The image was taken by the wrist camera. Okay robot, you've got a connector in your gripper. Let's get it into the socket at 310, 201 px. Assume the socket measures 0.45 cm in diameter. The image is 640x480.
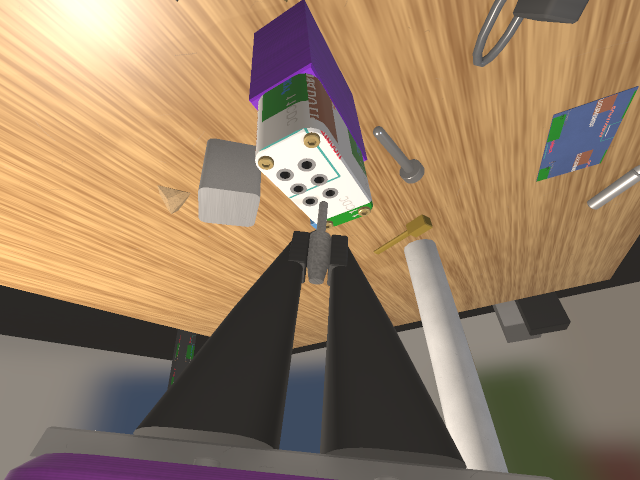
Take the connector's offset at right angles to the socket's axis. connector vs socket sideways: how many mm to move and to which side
6.1 mm, left

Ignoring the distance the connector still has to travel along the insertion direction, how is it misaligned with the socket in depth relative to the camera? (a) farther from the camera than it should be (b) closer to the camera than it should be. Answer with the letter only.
b

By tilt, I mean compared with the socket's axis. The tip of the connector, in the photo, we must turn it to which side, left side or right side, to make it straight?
left

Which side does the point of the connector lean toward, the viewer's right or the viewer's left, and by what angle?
The viewer's right, 9°

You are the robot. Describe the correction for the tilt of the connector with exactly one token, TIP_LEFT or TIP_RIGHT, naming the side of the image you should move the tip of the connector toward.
TIP_LEFT
